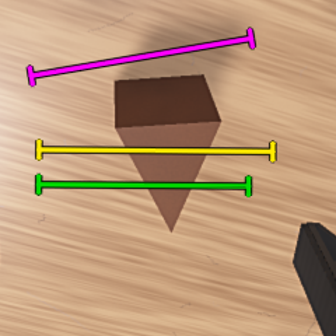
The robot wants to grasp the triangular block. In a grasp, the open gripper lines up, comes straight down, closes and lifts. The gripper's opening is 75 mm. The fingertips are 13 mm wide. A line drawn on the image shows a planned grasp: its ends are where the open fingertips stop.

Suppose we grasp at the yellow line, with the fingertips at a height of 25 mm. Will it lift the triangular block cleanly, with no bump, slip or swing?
Yes
